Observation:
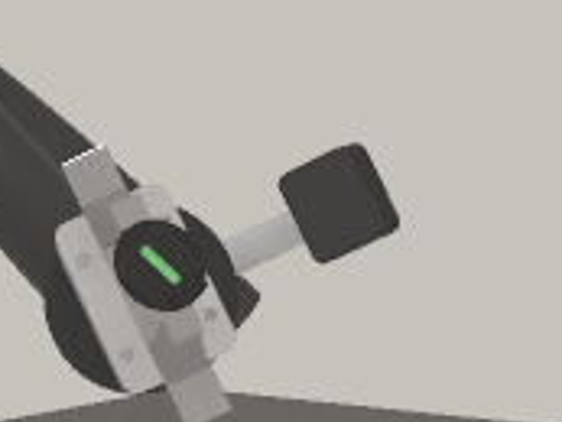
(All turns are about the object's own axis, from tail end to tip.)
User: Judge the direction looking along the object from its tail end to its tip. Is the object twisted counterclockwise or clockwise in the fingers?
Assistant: clockwise
